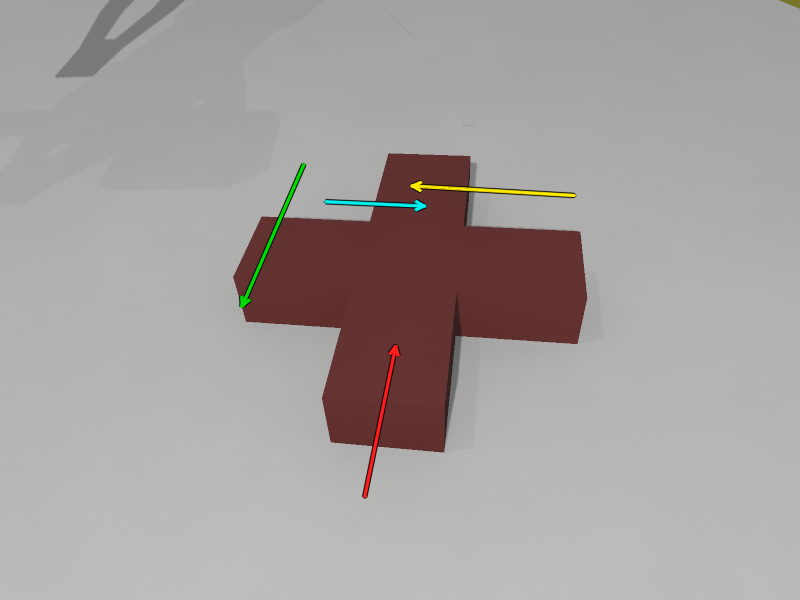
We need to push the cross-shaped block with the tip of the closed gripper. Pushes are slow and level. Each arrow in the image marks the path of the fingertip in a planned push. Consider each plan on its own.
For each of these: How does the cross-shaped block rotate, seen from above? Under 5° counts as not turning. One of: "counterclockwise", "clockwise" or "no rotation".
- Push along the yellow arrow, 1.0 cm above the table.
counterclockwise
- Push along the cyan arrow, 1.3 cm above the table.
clockwise
